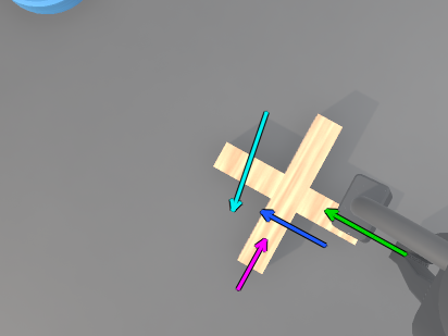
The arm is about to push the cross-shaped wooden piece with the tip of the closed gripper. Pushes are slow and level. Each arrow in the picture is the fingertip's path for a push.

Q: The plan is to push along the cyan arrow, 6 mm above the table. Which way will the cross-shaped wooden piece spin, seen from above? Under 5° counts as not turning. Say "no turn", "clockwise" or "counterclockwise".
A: counterclockwise
